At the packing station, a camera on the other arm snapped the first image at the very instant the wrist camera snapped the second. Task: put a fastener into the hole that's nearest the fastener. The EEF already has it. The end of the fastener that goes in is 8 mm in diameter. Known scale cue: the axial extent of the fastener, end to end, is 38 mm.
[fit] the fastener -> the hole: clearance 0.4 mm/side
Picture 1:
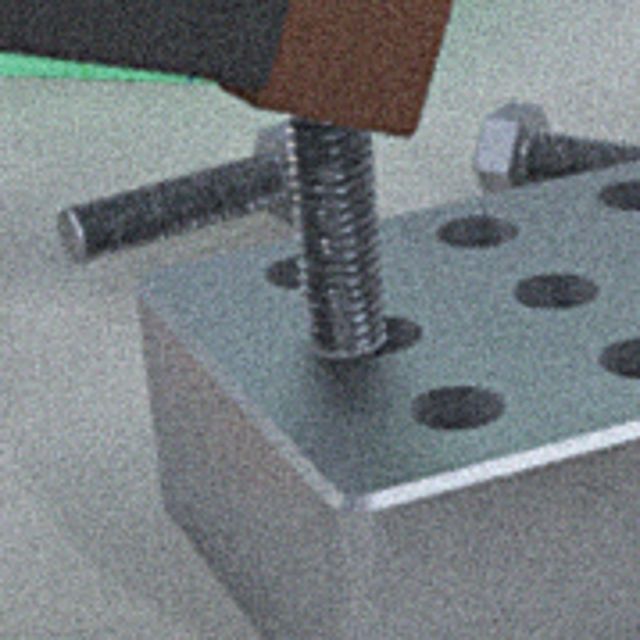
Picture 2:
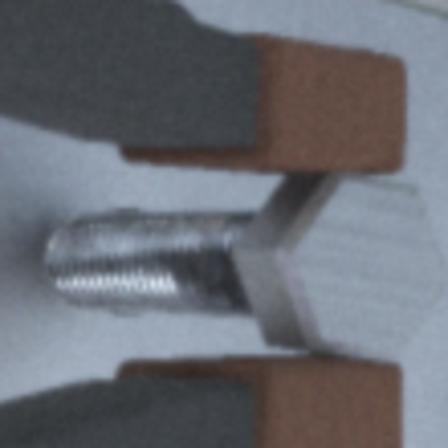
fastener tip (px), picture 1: (345, 340)
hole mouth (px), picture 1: (376, 335)
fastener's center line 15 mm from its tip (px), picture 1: (334, 191)
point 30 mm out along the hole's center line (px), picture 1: (356, 26)
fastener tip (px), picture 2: (90, 261)
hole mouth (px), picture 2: (128, 261)
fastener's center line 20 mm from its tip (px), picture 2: (228, 263)
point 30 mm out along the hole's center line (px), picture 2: (343, 265)
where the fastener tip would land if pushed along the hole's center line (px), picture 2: (87, 261)
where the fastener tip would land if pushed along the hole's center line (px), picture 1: (345, 345)

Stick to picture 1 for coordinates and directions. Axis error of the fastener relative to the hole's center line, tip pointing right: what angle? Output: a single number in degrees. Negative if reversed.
0

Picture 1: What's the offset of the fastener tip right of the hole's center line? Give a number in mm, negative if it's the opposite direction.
-3.0

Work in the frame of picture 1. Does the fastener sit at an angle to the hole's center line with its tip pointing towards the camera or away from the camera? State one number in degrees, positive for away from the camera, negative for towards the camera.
0

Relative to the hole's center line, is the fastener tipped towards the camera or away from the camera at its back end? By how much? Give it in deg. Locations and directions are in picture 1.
0 degrees

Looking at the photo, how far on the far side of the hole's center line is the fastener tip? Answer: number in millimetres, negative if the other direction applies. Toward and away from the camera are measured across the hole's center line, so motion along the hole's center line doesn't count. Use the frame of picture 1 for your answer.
-1.8

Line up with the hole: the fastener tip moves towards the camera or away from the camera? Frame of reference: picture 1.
away

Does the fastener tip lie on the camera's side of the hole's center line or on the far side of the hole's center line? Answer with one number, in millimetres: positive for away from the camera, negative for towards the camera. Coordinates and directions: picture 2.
-3.5

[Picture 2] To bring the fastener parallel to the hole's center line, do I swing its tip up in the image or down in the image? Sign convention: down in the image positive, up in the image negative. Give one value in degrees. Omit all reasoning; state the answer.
0
